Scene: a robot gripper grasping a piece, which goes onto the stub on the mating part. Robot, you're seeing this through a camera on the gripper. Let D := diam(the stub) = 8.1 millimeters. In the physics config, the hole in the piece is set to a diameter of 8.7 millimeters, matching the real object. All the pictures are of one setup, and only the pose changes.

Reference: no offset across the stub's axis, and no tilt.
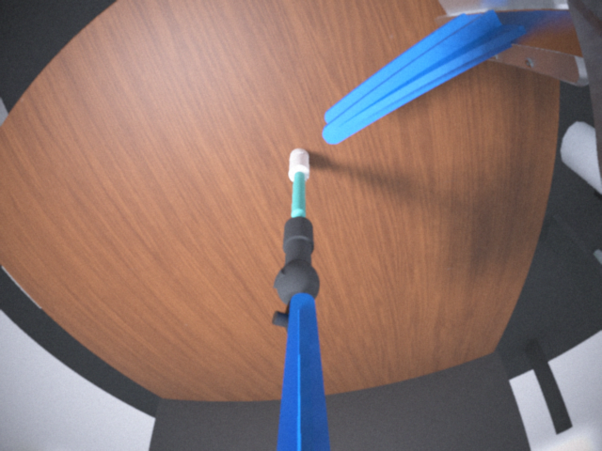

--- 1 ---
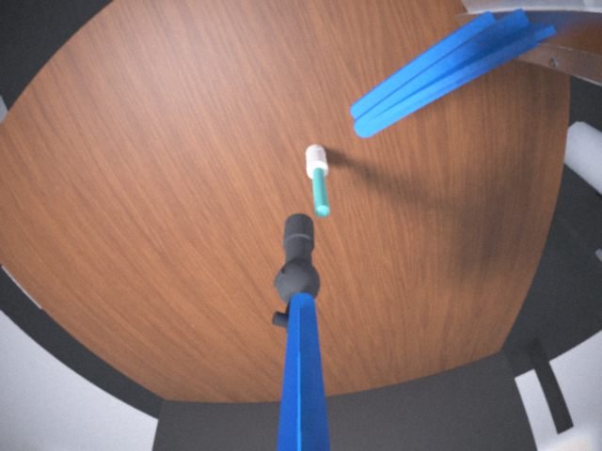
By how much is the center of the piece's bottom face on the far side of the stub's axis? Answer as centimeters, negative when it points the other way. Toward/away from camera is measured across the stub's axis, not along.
0.22
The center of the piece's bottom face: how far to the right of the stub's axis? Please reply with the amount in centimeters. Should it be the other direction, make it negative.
-1.29
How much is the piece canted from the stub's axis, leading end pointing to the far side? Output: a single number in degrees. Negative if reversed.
-2
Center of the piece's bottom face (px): (299, 224)
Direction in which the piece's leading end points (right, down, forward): [0.01, -0.63, 0.78]

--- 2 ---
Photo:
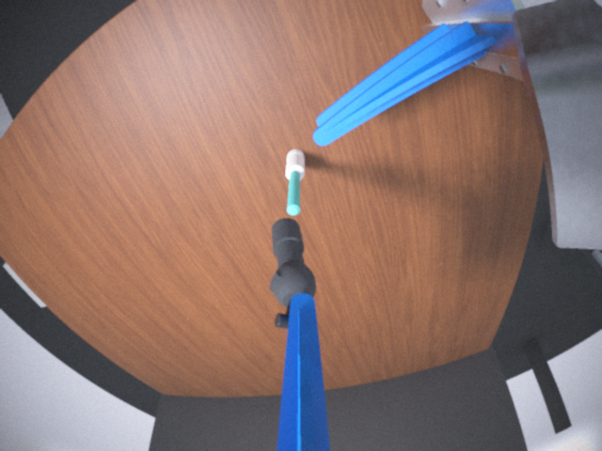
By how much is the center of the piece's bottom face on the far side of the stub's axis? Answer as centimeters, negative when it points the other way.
-0.55
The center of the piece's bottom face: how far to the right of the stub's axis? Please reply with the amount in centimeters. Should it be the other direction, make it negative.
-0.39
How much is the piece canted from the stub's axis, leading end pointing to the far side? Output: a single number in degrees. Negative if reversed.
1
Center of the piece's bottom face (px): (285, 229)
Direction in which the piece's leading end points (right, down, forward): [-0.13, -0.59, 0.80]

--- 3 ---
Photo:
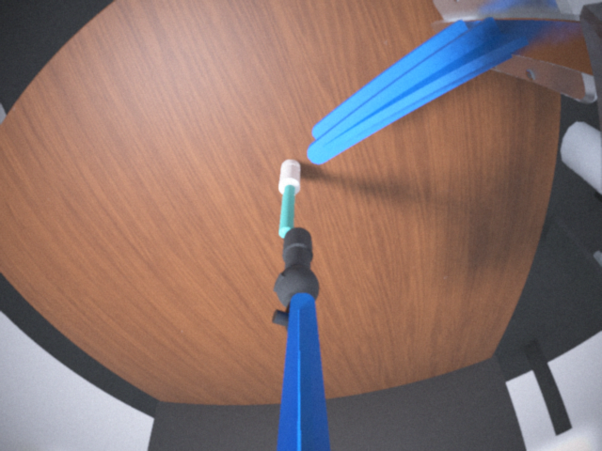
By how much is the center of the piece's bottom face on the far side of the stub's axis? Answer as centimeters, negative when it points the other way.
0.17
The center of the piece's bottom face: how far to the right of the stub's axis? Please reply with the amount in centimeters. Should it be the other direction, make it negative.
0.65
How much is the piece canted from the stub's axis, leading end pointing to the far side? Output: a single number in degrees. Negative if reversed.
8
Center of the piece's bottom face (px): (297, 239)
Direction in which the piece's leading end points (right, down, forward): [-0.01, -0.49, 0.87]
